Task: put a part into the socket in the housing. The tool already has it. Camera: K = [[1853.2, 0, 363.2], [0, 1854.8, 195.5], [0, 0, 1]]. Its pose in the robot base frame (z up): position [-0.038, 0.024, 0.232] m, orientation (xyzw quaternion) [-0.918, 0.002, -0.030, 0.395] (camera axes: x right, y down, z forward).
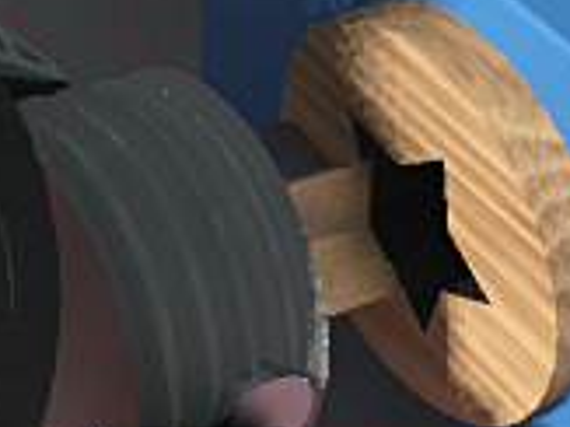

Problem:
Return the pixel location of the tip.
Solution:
(334, 221)
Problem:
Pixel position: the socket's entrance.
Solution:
(408, 227)
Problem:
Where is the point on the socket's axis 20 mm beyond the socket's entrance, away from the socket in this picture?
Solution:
(294, 284)
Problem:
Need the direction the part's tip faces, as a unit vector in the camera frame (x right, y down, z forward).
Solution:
[0.78, -0.25, 0.57]
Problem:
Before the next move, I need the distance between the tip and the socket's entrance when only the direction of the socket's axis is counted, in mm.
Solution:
7
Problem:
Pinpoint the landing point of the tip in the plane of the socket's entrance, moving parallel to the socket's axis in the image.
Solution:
(376, 201)
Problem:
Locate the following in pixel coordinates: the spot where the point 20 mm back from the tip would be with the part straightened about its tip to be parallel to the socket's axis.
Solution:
(218, 277)
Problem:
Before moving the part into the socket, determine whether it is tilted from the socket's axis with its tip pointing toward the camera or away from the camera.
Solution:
Away
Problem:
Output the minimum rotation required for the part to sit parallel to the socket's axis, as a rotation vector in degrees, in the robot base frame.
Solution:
[6, -8, 1]
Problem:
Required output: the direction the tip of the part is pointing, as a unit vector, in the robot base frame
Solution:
[0.81, 0.56, -0.17]
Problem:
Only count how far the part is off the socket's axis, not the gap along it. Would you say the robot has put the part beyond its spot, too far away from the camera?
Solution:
Yes
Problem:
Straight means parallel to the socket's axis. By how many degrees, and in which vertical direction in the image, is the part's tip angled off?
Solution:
6° down
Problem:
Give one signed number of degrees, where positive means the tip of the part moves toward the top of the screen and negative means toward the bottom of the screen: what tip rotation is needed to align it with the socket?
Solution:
6
